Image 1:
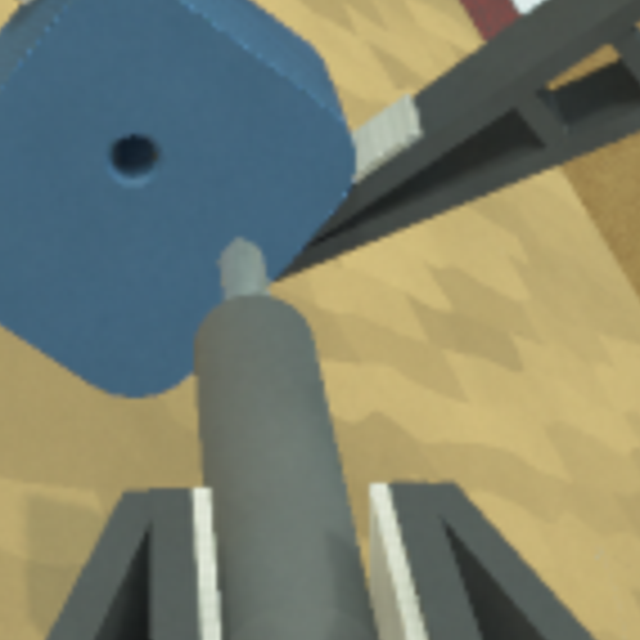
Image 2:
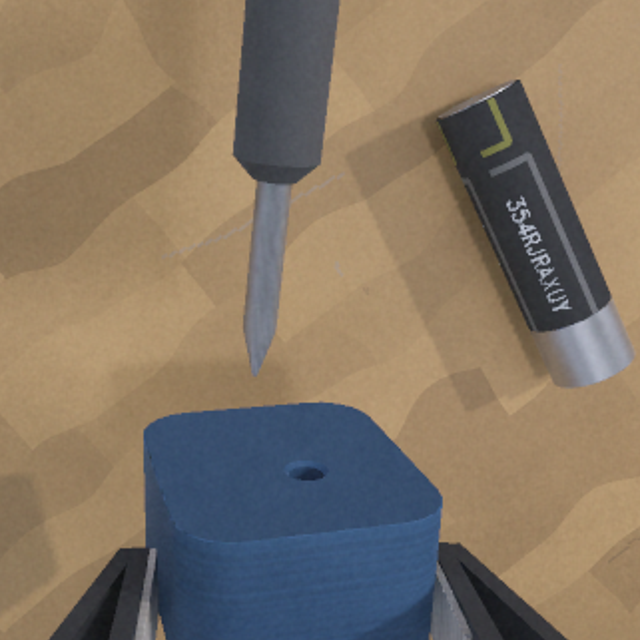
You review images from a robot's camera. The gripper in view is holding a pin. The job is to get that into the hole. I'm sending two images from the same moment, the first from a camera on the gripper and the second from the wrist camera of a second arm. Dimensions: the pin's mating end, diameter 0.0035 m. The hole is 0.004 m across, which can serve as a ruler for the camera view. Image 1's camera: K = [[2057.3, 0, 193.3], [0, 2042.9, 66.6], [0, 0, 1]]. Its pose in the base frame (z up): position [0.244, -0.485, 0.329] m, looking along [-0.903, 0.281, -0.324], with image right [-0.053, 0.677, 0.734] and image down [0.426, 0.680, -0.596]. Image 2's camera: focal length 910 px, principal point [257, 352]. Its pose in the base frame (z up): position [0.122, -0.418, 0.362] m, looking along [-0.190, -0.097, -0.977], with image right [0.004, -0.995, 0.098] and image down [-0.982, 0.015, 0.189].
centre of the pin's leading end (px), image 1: [238, 239]
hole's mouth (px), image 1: [133, 159]
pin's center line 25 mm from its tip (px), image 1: [256, 365]
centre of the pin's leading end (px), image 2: [254, 375]
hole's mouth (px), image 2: [306, 470]
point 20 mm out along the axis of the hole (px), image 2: [312, 302]
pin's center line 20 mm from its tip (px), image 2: [274, 183]
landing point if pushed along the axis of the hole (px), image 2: [252, 491]
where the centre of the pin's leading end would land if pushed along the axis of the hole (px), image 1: [226, 175]
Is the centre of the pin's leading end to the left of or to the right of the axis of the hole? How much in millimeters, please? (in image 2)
5.9 mm left
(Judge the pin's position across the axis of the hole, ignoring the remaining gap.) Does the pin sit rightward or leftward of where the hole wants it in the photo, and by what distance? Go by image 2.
Leftward, 5.9 mm
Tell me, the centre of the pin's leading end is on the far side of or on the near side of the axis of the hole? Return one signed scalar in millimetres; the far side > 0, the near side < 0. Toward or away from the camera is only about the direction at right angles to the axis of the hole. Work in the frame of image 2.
-5.6
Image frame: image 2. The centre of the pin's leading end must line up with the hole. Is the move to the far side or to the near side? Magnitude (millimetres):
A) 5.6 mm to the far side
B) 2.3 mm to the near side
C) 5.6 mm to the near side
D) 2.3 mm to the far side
A
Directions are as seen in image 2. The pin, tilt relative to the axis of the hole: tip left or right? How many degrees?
4 degrees left
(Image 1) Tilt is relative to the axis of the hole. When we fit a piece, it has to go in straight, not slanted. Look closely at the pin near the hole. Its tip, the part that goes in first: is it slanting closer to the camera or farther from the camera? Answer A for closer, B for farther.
B
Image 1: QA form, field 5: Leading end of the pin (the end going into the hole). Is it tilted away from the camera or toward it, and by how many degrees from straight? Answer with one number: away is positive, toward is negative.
5°
